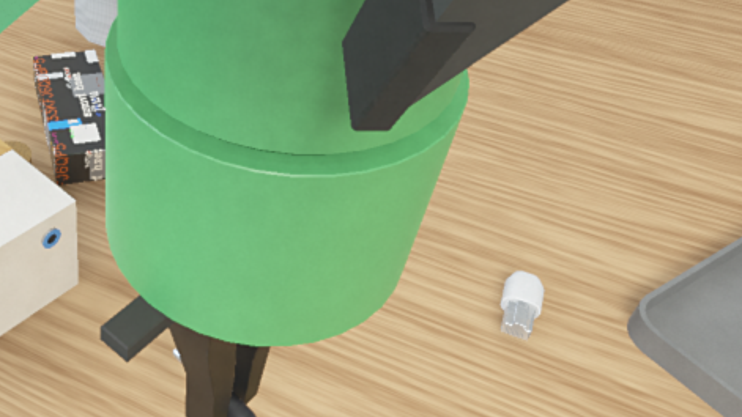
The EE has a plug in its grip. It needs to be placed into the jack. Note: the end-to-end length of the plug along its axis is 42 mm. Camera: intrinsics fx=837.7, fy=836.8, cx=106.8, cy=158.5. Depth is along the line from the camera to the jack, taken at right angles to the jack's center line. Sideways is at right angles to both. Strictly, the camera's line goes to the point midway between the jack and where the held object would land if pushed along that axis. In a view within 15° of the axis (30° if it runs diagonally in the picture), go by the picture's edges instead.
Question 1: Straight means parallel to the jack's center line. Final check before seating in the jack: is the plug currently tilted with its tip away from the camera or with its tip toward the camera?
It is tilted with its tip 7° away from the camera.
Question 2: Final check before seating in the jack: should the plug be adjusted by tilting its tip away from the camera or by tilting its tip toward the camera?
It should be adjusted by tilting its tip 7° toward the camera.
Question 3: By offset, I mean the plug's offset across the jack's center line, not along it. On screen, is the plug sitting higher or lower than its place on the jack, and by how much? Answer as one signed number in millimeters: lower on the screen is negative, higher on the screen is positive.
-1 mm
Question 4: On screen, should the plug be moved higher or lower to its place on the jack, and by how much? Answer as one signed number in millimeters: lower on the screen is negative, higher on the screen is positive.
+1 mm
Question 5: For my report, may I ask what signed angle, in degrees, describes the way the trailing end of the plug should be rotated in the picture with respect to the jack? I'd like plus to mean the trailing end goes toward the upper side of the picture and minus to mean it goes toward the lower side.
+4°
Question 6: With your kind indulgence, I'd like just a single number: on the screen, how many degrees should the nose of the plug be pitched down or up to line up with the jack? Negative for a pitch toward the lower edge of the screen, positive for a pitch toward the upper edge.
-4°
